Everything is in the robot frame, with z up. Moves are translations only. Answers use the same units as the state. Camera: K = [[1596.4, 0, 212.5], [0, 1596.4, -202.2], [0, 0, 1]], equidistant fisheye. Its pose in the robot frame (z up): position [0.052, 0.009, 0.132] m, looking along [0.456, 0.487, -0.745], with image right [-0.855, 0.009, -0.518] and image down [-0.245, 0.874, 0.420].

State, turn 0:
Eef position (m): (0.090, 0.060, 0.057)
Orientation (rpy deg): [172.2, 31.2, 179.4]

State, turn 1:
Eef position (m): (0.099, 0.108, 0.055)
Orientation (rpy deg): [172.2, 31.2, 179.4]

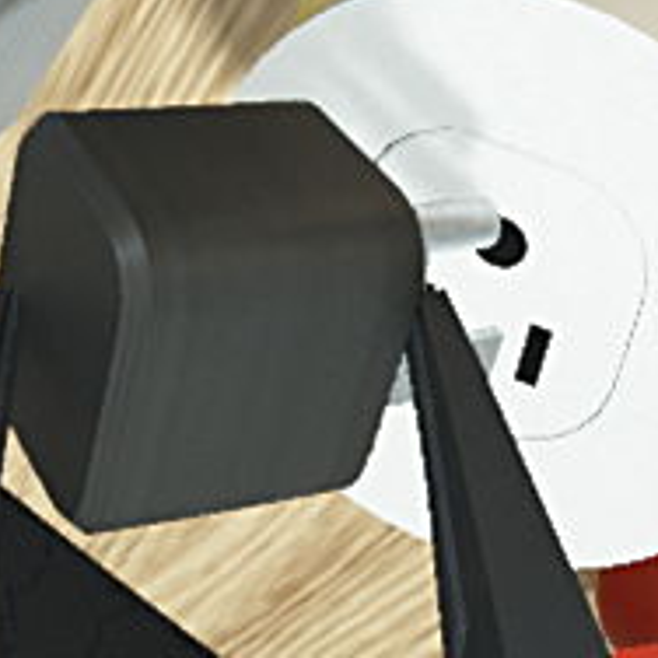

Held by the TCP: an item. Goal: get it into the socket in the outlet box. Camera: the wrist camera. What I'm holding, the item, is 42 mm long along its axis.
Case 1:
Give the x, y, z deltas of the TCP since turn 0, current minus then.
(0.009, 0.048, -0.002)
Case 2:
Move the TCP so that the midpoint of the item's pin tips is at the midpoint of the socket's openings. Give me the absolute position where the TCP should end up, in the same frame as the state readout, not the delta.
(0.099, 0.115, 0.050)
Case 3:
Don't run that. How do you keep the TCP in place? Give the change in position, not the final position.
(0.000, 0.000, 0.000)
